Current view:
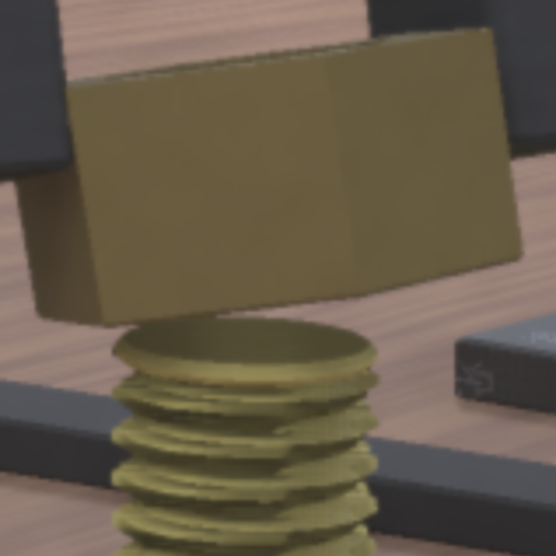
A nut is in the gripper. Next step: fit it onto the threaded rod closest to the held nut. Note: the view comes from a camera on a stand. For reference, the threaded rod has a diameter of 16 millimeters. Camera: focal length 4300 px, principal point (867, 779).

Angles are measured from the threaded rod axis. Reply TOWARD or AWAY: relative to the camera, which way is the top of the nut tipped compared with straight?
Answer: AWAY

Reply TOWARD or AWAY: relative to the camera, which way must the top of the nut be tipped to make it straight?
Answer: TOWARD

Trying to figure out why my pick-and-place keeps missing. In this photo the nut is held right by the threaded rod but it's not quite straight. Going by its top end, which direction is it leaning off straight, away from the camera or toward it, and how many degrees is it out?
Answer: Away from the camera, 6°

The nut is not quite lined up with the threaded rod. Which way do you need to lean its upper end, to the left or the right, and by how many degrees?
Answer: To the right, 10°

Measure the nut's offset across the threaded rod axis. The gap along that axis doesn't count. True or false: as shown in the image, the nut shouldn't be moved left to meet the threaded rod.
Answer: False

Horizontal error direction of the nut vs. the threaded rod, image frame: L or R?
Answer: R
